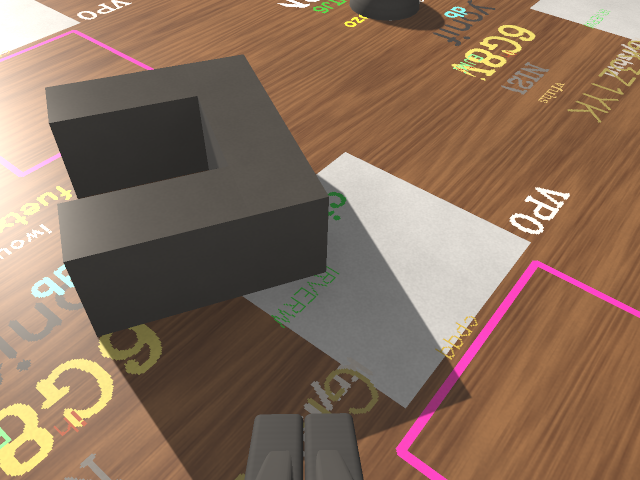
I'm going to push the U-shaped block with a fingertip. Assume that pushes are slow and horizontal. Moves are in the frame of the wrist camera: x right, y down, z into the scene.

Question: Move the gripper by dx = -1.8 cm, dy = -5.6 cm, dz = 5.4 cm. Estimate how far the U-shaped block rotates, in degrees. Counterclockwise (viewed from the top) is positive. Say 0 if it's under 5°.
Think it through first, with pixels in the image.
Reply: The push goes from [303, 436] to [247, 179].
In the image, it goes mostly up.
The center of mass is at [196, 172]. Projected to the push's height, it's at [194, 160].
The push's line passes right of the center of mass.
Pushing up, right of the center of mass, turns it counterclockwise.
Answer: 7

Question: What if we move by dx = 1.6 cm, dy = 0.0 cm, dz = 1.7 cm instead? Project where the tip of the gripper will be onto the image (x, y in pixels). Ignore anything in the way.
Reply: [377, 410]

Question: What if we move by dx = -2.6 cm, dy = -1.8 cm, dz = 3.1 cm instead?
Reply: [202, 319]

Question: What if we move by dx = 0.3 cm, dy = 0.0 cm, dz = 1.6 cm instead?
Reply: [320, 411]

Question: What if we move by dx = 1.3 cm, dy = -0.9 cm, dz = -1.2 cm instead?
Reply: [376, 406]
